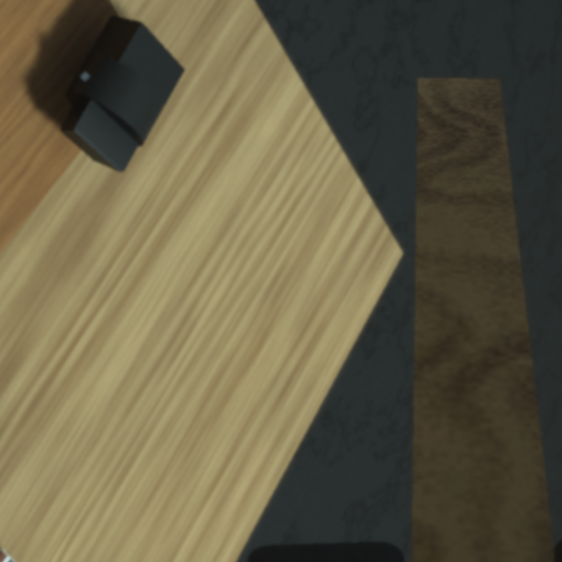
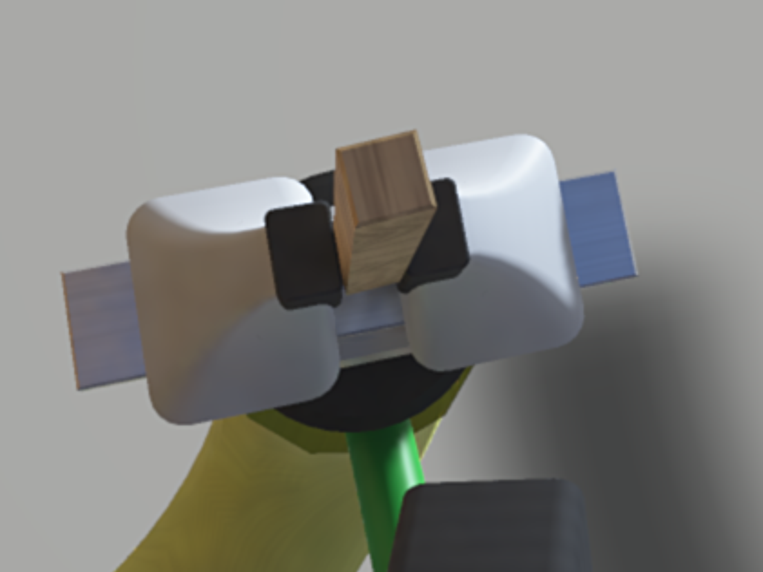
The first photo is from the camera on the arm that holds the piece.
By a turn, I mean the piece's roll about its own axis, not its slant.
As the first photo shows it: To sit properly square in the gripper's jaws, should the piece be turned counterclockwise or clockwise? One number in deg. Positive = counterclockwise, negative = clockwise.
4
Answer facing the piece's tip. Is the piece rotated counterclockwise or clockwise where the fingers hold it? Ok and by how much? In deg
4 deg counterclockwise
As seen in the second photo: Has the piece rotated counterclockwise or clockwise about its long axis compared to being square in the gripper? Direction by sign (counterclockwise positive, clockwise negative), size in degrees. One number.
4
